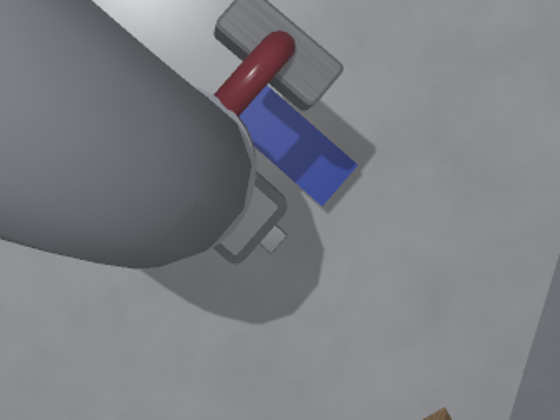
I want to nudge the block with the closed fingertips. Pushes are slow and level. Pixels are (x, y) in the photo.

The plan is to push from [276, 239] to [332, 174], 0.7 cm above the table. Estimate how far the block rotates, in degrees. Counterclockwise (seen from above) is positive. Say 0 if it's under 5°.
28
